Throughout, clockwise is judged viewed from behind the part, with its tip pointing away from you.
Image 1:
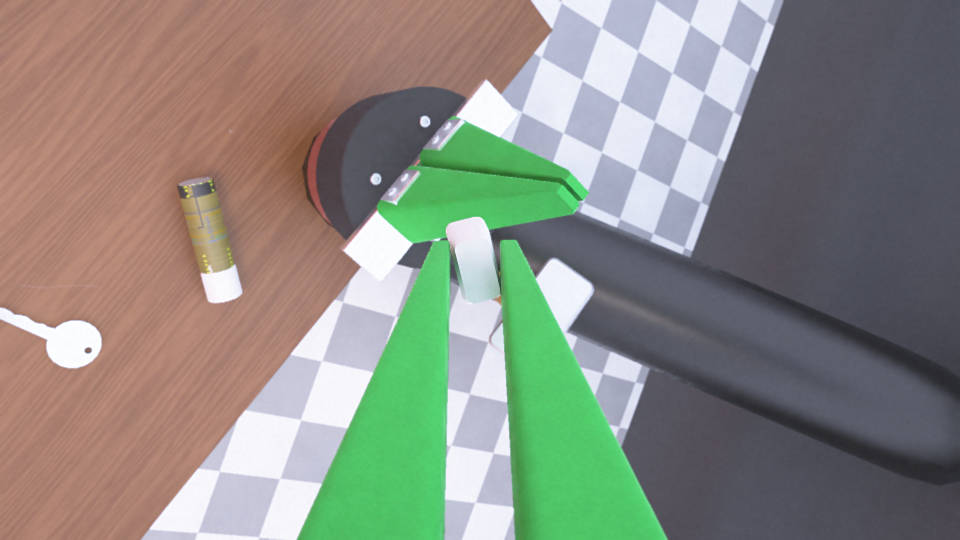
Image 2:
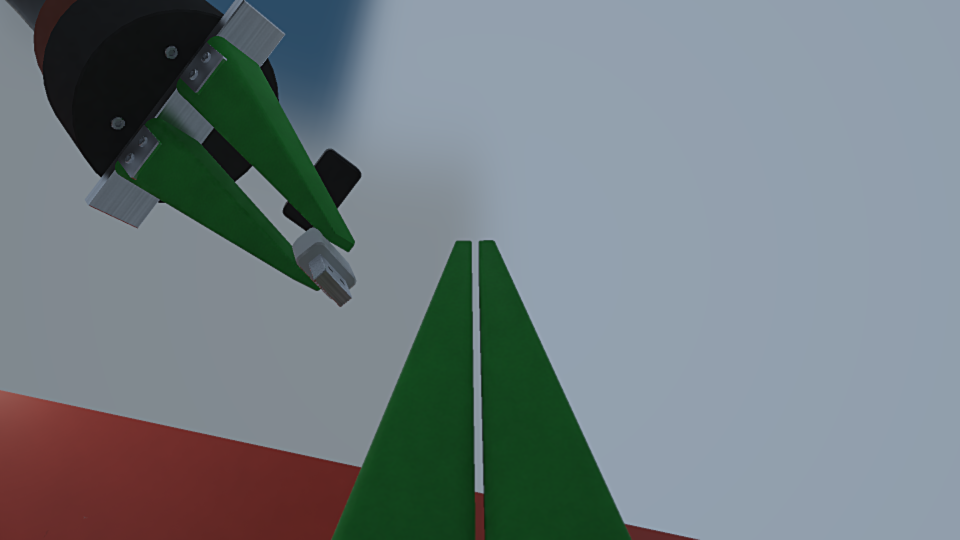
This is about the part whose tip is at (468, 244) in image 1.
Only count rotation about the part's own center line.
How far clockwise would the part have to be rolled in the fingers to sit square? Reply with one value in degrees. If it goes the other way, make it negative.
13
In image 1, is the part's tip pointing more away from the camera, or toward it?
away
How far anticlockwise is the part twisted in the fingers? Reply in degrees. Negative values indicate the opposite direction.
13
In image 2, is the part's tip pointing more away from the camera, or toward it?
toward
